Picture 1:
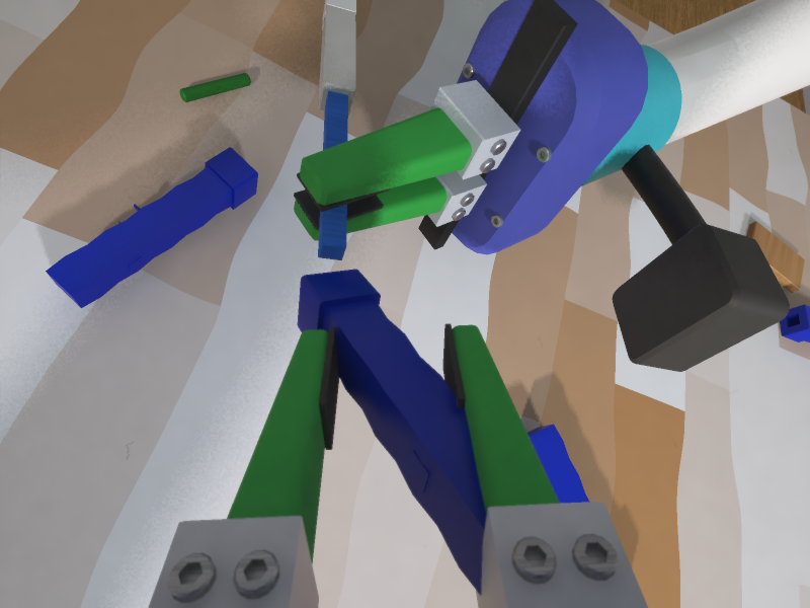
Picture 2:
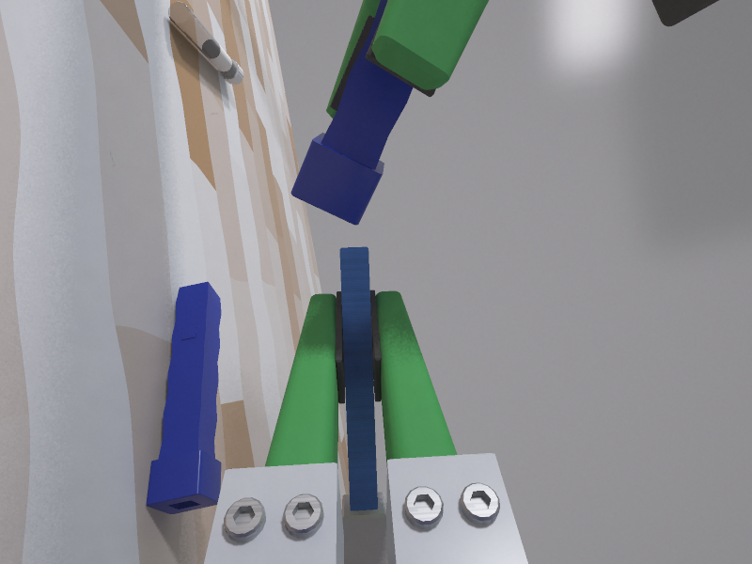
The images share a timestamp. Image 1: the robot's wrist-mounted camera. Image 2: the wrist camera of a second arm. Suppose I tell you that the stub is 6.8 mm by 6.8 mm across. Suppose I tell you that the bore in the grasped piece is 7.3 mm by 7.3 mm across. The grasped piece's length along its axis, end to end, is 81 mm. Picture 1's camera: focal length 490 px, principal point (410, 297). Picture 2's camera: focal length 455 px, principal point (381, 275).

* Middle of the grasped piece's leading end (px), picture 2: (328, 202)
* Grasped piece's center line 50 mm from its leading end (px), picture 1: (425, 428)
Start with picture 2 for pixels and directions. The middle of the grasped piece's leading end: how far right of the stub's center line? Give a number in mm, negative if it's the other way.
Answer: -6
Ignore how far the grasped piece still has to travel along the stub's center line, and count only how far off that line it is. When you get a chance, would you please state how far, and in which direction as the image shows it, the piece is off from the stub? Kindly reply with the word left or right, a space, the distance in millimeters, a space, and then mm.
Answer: left 6 mm
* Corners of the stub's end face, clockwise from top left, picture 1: (322, 245), (344, 248), (340, 260), (319, 257)
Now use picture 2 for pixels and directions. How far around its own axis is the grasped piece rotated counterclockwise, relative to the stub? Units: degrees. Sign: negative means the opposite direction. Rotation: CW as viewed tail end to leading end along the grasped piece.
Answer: -1
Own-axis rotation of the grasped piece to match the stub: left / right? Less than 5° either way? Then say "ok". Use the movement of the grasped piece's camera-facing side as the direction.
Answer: ok
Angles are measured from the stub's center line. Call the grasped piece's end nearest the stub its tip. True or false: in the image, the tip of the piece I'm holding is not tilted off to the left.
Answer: False
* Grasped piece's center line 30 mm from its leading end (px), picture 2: (383, 78)
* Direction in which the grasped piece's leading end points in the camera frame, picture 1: [-0.51, -0.52, 0.69]
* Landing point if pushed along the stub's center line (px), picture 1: (329, 264)
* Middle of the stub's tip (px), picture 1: (332, 253)
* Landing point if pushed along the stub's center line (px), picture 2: (330, 248)
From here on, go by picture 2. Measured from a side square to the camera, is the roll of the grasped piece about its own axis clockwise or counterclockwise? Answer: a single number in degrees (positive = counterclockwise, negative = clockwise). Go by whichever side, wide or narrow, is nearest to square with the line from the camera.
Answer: -2
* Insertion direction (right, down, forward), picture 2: [0.03, 1.00, 0.06]
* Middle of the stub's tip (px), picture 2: (354, 247)
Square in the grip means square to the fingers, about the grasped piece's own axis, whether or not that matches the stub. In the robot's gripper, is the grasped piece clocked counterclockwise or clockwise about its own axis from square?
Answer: Clockwise
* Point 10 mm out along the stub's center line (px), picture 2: (352, 205)
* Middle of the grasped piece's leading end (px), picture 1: (327, 297)
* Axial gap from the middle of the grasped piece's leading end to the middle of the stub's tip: 11 mm
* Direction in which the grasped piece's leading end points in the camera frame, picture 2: [-0.43, 0.82, 0.36]
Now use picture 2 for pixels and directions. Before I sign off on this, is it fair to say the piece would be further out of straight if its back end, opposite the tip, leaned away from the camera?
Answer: No
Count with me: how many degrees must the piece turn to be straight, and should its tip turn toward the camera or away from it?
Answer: 23 degrees, toward the camera.
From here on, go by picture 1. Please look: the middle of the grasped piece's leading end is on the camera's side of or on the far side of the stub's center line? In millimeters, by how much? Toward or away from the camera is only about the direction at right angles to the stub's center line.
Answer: Far side, 6 mm
